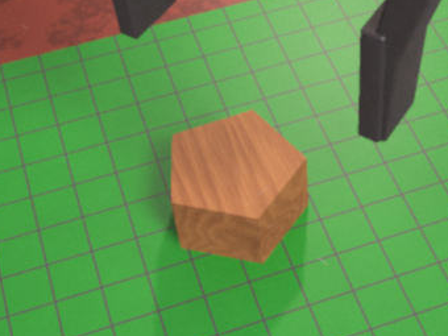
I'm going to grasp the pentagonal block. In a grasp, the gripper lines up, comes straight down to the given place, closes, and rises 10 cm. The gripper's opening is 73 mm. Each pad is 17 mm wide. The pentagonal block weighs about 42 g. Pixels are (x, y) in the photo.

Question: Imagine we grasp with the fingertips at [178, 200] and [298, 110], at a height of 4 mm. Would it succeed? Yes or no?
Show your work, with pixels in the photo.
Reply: Way in: a finger hits the pentagonal block at [172, 180].
Answer: No
